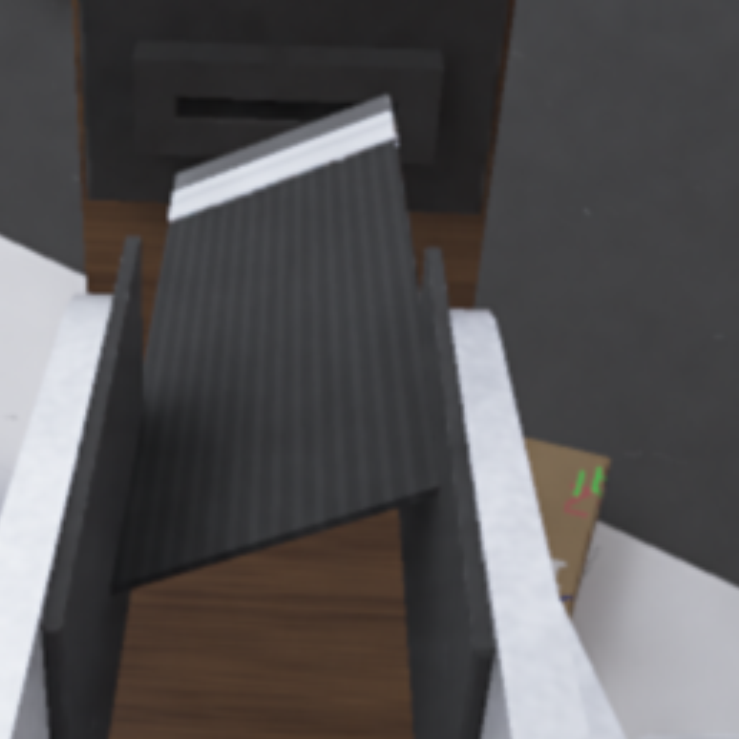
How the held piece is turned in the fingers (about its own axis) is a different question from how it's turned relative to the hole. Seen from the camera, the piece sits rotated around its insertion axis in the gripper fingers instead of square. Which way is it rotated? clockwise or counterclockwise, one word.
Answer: counterclockwise
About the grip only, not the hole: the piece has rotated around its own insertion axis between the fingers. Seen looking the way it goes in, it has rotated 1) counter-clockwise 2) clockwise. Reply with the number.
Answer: 1
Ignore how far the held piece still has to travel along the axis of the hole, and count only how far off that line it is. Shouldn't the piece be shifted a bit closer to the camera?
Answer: No
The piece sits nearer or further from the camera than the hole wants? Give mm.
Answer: Nearer, 3.1 mm.
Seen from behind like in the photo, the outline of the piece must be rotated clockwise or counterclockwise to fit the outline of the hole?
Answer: clockwise
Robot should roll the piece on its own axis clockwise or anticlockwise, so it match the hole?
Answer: clockwise
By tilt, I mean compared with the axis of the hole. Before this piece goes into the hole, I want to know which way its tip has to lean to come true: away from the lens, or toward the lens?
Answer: Toward the lens
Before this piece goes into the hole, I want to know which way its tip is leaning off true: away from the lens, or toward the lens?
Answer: Away from the lens
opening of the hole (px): (285, 112)
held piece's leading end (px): (282, 140)
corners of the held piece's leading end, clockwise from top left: (176, 174), (387, 94), (391, 104), (181, 183)
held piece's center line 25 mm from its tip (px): (279, 265)
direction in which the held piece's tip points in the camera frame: [0.07, -0.48, 0.88]
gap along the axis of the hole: 11.5 mm
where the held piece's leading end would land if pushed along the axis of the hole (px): (285, 82)
